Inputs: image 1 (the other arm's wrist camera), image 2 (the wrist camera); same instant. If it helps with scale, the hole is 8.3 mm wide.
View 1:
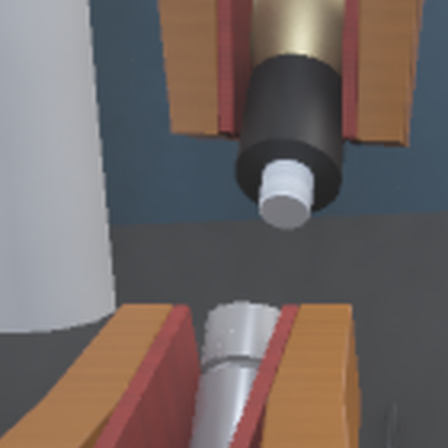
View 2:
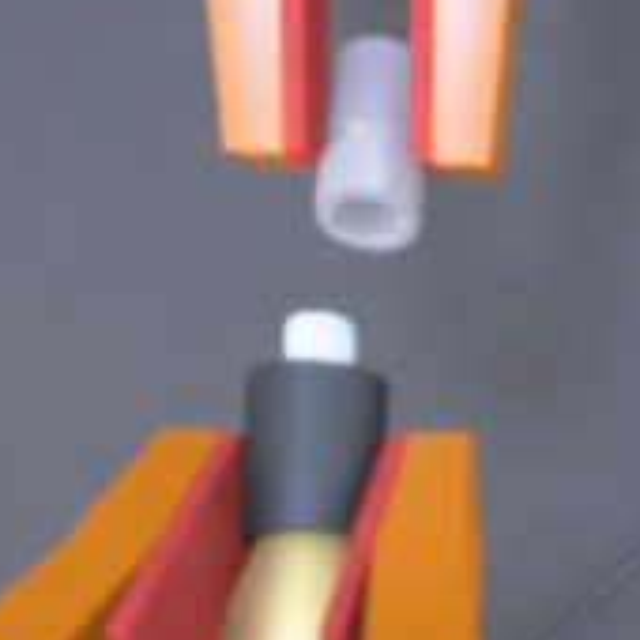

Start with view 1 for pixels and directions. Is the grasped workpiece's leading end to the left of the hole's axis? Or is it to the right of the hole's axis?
right
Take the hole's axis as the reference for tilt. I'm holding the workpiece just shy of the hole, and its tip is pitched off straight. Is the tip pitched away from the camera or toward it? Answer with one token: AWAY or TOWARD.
TOWARD
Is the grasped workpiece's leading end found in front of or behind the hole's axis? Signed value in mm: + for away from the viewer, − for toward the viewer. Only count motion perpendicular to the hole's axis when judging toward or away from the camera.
-3.5
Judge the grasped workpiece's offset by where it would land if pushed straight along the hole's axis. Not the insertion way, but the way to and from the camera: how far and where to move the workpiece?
3.5 mm farther from the camera
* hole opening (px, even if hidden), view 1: (252,324)
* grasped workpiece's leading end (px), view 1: (284,212)
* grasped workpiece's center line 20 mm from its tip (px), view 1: (295,116)
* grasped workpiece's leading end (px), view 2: (320,325)
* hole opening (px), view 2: (367,219)
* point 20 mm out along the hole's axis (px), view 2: (352,365)
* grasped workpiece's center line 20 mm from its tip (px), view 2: (314,496)
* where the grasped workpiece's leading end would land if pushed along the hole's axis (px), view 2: (334,204)
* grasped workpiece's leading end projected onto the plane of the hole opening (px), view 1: (273,314)
